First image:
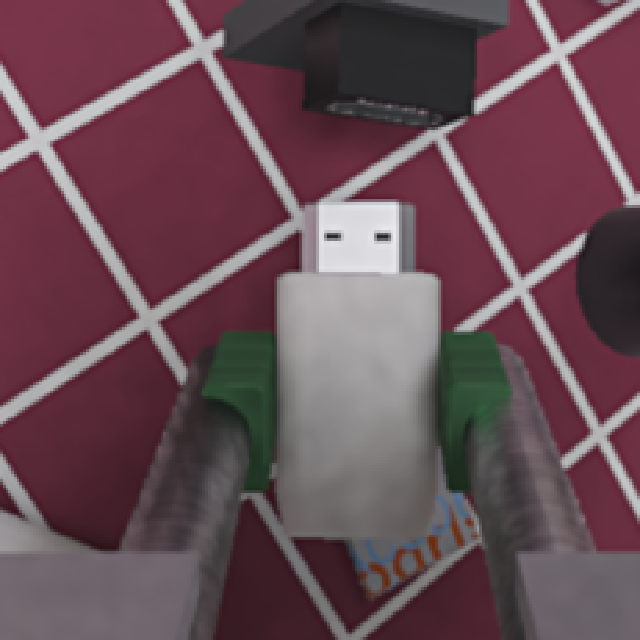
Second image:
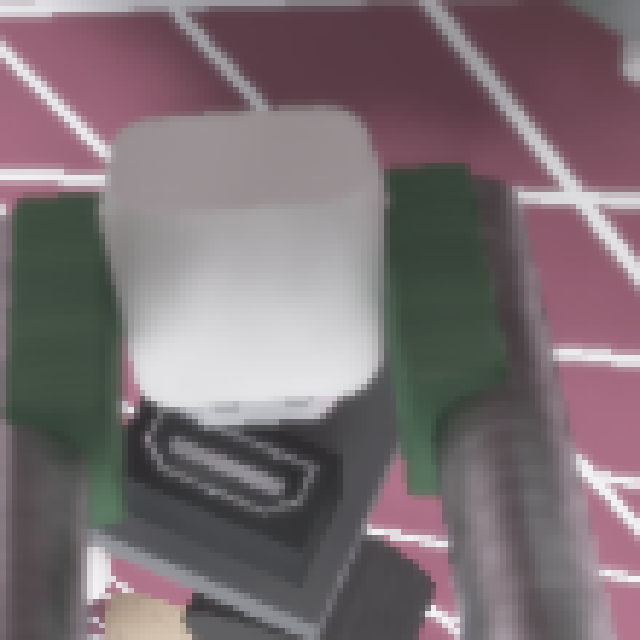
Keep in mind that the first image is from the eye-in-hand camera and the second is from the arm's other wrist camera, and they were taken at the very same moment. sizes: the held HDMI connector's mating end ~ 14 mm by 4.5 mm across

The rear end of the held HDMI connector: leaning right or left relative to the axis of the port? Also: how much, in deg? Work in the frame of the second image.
1° left

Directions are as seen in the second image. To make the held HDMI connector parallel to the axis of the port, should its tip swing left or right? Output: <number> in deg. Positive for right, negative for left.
-1

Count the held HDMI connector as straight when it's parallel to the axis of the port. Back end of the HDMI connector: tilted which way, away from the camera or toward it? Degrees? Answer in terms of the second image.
Away from the camera, 2°

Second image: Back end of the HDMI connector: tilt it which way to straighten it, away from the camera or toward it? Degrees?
Toward the camera, 2°

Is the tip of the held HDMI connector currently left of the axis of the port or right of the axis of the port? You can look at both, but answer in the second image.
Right

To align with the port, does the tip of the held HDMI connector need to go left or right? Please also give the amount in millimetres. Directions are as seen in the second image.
3.5 mm left

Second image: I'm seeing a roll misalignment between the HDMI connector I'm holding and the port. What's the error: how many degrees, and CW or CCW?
28° CCW

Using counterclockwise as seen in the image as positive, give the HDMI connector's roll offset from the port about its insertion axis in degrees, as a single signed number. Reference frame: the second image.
28

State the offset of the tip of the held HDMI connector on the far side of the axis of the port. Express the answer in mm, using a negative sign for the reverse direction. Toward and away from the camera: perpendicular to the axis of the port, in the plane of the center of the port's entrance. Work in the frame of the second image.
+1.6

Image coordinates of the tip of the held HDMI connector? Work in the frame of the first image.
(358, 204)

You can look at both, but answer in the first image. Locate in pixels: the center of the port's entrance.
(388, 112)

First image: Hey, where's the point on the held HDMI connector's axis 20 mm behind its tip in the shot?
(357, 362)

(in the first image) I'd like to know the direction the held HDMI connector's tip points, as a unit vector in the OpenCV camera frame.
[0.01, -1.00, 0.02]

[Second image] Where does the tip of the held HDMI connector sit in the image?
(261, 398)

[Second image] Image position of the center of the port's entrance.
(226, 463)

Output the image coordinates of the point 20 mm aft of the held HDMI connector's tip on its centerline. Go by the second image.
(251, 297)

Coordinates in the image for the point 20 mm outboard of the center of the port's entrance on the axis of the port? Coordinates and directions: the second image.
(218, 382)

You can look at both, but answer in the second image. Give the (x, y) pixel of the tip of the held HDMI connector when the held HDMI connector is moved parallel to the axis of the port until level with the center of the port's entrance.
(263, 444)

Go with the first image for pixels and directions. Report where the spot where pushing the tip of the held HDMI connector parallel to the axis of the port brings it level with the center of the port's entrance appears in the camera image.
(360, 115)

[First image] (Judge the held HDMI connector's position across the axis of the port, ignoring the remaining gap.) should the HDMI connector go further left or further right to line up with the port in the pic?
further right

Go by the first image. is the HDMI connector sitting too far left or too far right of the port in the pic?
too far left

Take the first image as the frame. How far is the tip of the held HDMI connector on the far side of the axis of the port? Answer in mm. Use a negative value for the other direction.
+1.6
